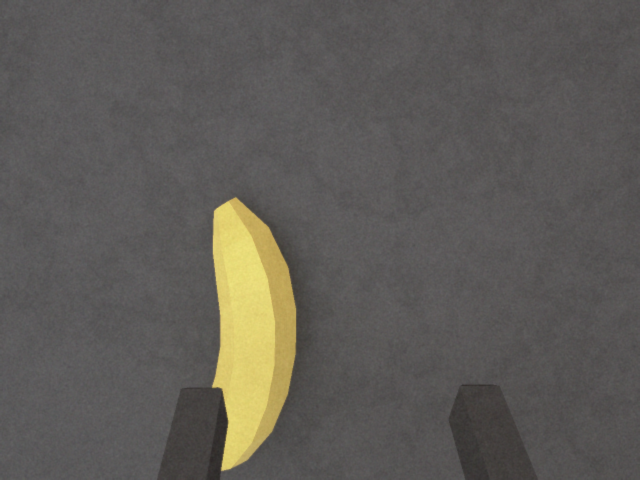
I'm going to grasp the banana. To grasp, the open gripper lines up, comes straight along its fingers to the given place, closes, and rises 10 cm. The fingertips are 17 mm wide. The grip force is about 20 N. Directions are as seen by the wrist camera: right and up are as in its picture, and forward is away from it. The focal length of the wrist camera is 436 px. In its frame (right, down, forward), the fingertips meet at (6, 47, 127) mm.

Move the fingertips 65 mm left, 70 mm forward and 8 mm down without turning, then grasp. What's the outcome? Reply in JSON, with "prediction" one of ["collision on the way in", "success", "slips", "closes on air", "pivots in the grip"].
{"prediction": "collision on the way in"}
